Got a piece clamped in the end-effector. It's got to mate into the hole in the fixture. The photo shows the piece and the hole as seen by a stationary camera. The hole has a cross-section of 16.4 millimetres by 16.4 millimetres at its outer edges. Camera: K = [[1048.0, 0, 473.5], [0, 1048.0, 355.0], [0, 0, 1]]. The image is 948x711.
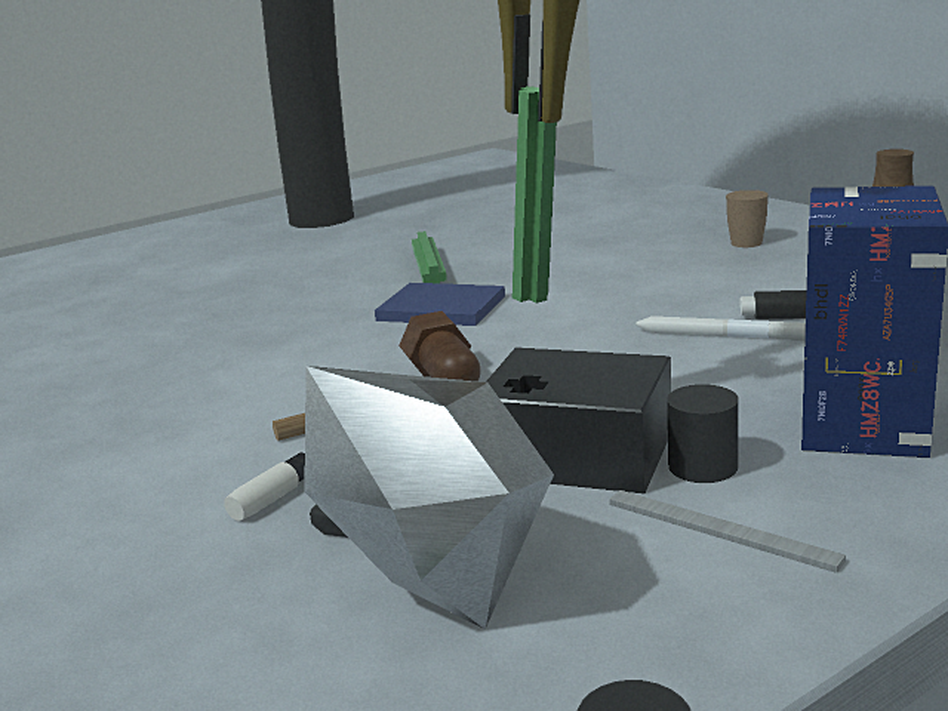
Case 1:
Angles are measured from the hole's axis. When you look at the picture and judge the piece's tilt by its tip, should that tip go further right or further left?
The tip should go further right.

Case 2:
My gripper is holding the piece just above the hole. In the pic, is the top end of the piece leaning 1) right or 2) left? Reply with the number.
1

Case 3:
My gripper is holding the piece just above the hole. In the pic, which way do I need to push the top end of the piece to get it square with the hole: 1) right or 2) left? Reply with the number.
2

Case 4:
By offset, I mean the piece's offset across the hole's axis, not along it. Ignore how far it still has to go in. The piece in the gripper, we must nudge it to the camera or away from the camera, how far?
To the camera, 33 mm.

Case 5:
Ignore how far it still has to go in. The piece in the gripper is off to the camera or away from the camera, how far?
Away from the camera, 33 mm.

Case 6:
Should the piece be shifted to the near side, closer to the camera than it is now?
Yes

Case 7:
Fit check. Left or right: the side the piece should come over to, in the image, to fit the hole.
Left

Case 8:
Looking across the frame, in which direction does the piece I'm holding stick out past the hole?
To the right.

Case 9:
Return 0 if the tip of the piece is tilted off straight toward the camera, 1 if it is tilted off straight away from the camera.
1

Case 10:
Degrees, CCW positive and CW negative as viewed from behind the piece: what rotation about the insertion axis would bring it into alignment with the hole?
32°

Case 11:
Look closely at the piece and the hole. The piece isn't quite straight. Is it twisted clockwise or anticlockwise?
clockwise
